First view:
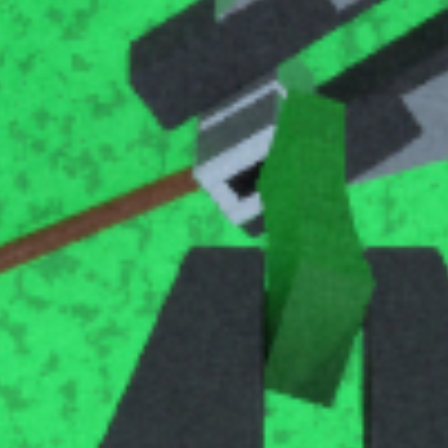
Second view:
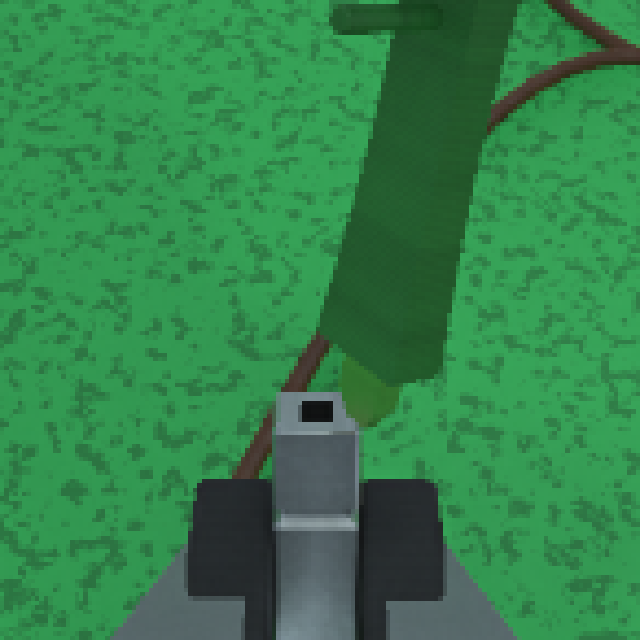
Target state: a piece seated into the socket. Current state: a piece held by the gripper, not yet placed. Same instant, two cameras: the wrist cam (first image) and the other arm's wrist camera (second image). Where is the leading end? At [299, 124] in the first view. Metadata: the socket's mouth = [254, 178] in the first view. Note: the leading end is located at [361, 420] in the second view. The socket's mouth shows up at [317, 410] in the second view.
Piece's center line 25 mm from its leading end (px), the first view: [305, 205]
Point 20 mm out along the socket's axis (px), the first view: [249, 289]
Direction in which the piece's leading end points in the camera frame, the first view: [-0.03, -0.24, 0.97]
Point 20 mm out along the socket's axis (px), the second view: [318, 202]
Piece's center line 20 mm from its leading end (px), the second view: [409, 215]
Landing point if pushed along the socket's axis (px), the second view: [361, 444]
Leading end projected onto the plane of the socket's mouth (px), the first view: [299, 113]

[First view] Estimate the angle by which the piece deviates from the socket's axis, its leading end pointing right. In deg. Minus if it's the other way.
-1

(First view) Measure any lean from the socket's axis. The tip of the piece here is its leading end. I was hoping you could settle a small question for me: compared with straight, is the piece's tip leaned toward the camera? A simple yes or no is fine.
No

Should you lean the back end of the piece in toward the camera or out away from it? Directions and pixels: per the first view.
away

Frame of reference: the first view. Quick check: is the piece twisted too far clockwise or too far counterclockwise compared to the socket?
counterclockwise

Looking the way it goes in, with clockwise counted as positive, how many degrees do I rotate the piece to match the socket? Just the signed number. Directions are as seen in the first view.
+39

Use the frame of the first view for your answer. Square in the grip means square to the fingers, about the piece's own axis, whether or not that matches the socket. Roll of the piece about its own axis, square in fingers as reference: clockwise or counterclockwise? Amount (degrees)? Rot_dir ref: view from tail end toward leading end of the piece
18 degrees clockwise

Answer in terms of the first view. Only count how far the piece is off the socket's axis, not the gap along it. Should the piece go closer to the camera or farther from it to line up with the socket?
Farther

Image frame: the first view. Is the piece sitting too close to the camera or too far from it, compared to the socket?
Too close

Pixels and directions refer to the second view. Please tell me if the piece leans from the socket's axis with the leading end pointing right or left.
Left
